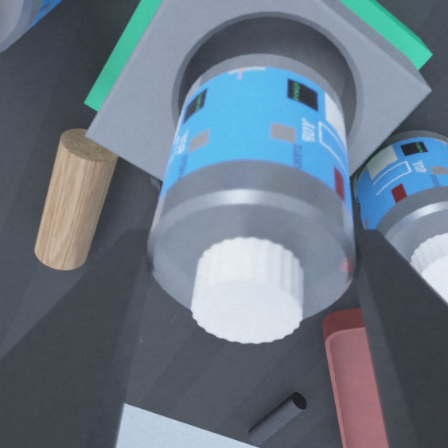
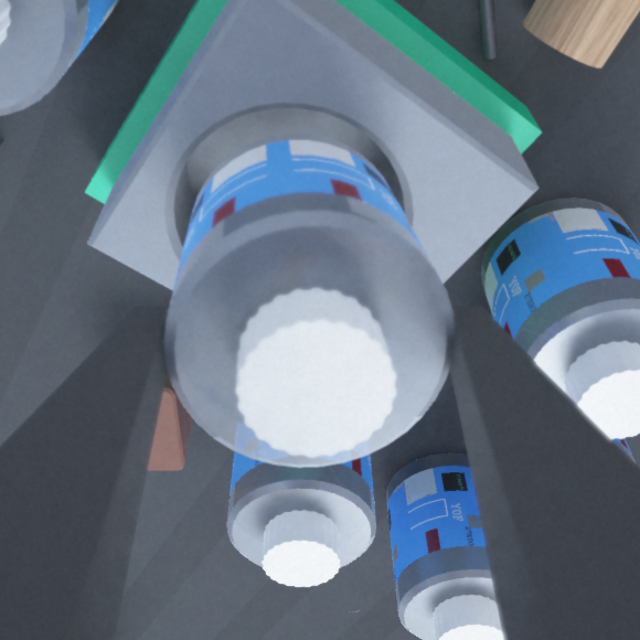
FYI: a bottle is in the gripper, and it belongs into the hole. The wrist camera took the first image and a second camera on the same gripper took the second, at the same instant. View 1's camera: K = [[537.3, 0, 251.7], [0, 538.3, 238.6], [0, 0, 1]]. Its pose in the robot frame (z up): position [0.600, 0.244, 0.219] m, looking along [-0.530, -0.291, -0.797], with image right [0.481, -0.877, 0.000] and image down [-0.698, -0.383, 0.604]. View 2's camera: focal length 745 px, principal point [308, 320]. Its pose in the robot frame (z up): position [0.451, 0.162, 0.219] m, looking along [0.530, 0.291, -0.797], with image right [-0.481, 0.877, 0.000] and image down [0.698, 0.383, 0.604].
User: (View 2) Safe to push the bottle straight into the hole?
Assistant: Not yet. Tilt the bottle's tail end 3° to the left and 11° further from the camera, pivoting on its leading end. Then push it straight in.
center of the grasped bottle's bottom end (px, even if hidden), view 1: [262, 124]
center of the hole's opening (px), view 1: [267, 112]
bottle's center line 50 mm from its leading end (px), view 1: [252, 241]
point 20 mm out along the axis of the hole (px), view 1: [268, 140]
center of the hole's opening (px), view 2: [289, 223]
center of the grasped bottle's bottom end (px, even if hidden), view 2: [295, 236]
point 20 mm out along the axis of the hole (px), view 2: [287, 265]
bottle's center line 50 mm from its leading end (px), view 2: [308, 327]
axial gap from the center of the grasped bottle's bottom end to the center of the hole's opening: 7.8 mm
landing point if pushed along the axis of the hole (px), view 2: [295, 220]
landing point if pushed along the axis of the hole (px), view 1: [262, 114]
